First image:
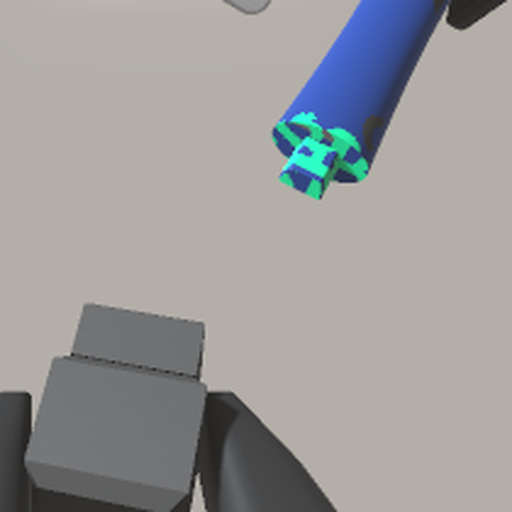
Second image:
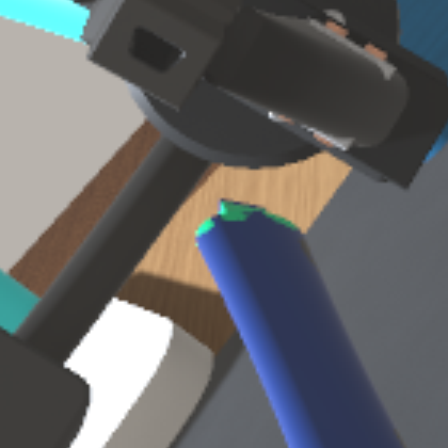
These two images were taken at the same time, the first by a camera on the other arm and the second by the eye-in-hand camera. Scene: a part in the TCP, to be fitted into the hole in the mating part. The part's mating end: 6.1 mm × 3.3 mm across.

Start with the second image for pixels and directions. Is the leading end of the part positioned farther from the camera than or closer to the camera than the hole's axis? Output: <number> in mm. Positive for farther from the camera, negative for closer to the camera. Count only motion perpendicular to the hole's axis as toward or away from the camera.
+9

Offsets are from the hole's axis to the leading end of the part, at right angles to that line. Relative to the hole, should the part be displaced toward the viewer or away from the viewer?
Toward the viewer

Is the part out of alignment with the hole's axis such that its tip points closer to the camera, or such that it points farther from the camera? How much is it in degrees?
Closer, 2°

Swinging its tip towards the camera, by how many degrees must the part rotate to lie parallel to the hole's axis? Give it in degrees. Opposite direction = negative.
-2

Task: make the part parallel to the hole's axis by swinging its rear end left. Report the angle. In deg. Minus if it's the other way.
+16

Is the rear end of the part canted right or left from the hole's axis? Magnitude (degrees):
Right, 16°

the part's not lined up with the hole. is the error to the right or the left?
to the right

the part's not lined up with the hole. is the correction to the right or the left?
to the left

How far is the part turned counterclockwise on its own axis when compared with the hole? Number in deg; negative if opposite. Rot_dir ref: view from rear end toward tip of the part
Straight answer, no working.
+11

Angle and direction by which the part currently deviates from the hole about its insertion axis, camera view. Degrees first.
11° counterclockwise
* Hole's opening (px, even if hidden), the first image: [144, 338]
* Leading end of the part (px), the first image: [302, 183]
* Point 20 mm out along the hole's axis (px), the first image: [172, 212]
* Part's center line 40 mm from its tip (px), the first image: [396, 17]
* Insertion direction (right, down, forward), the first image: [-0.25, 0.74, -0.63]
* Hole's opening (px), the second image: [153, 51]
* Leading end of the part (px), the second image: [238, 213]
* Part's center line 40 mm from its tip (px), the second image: [336, 423]
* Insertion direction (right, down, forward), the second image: [0.01, -0.43, 0.90]
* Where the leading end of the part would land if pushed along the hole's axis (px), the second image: [244, 129]
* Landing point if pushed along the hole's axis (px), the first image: [280, 346]

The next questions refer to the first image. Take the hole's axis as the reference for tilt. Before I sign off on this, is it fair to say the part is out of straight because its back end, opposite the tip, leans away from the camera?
Yes

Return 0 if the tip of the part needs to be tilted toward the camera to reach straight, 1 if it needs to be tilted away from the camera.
1

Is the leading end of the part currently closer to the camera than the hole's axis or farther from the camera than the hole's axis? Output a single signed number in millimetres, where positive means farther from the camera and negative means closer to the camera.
-4

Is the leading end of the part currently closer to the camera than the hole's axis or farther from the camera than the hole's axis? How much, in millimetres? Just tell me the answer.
Closer, 4 mm

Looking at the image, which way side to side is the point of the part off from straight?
Left

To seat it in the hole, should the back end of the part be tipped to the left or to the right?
left
